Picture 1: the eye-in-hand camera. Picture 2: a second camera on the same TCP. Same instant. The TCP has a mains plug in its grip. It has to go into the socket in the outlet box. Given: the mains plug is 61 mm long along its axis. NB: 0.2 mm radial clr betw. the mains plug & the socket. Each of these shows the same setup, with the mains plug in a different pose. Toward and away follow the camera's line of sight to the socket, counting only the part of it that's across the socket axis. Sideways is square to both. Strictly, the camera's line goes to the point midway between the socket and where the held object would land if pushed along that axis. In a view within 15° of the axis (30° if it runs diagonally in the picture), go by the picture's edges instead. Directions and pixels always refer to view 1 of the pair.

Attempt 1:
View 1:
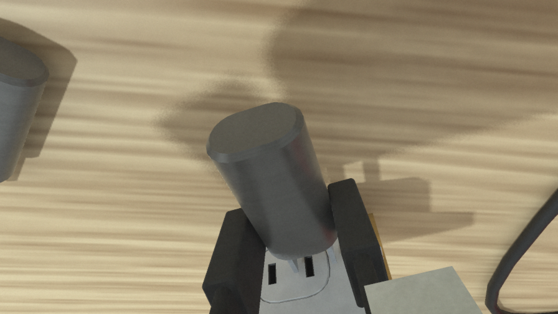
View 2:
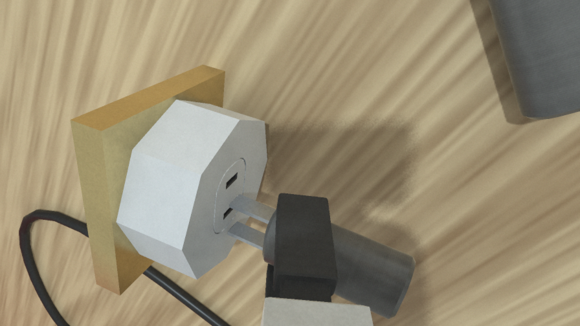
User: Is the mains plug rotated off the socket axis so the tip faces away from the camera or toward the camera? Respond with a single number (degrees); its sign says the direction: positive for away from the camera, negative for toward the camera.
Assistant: 3.1
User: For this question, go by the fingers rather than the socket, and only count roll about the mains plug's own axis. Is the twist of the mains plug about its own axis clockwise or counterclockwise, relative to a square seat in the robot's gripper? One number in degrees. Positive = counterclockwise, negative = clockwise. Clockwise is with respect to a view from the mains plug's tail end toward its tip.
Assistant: 0.1
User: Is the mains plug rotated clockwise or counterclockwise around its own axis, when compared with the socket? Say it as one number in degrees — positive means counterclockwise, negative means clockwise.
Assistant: 2.6
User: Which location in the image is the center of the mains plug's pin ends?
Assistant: (314, 259)

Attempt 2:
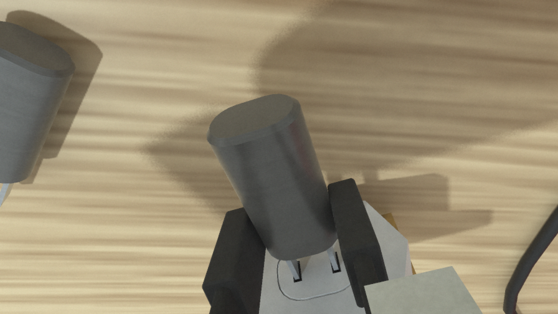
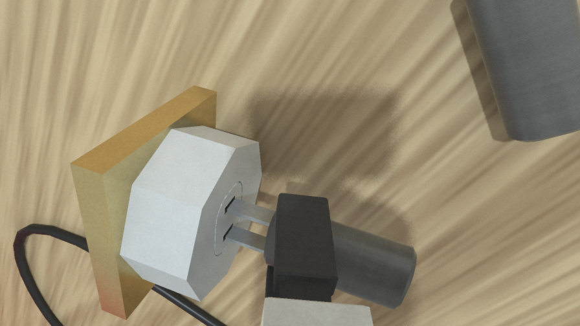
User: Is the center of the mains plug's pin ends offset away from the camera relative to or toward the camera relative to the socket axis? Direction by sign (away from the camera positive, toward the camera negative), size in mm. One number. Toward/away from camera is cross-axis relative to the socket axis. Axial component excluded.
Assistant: 0.0
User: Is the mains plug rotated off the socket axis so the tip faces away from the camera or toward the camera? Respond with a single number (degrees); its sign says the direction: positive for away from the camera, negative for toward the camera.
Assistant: 0.0
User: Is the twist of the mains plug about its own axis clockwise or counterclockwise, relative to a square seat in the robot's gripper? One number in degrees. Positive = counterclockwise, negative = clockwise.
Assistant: 0.0
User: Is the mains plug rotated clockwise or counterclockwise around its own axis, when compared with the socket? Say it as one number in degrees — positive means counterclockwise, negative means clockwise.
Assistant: 0.0
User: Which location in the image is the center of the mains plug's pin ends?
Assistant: (315, 266)
